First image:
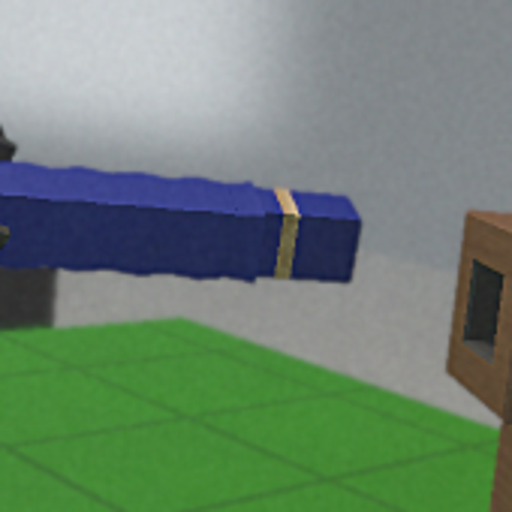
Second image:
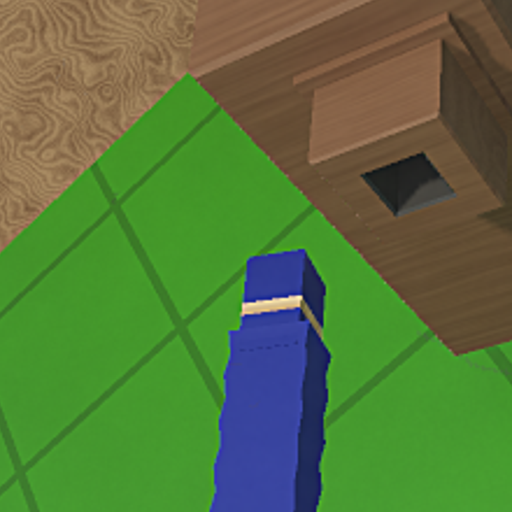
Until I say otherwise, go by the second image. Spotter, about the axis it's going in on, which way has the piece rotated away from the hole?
Clockwise
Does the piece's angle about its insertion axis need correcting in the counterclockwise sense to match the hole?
Yes.
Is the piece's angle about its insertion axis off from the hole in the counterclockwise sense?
No.
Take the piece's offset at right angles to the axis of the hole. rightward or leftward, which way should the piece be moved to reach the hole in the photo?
rightward
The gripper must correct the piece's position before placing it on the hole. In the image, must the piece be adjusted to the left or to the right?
To the right
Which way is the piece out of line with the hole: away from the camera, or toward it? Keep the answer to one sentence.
It is out of line away from the camera.
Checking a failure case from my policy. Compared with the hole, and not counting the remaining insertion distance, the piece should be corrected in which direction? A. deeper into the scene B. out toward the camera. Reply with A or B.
B
